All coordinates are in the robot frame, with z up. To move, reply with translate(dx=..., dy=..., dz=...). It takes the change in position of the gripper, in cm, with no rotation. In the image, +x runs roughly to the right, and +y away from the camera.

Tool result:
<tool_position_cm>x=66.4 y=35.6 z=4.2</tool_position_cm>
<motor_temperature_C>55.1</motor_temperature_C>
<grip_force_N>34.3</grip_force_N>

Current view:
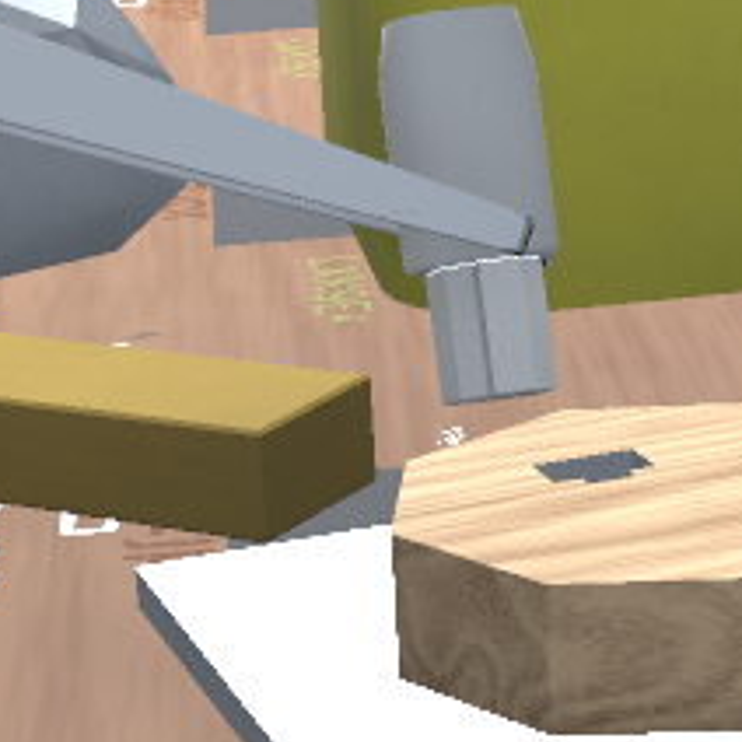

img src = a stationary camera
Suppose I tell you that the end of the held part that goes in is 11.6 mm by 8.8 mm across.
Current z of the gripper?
4.2 cm

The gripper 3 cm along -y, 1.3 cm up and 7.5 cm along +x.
translate(dx=7.5, dy=-3.0, dz=1.3)
